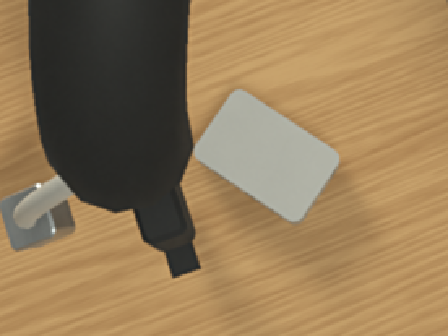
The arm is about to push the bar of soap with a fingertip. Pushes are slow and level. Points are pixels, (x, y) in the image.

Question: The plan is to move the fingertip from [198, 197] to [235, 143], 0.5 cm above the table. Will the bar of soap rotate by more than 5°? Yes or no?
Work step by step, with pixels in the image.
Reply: In the image, it goes mostly up.
The center of mass is at [267, 157].
The push's line passes left of the center of mass.
Pushing up, left of the center of mass, turns it clockwise.
Answer: Yes
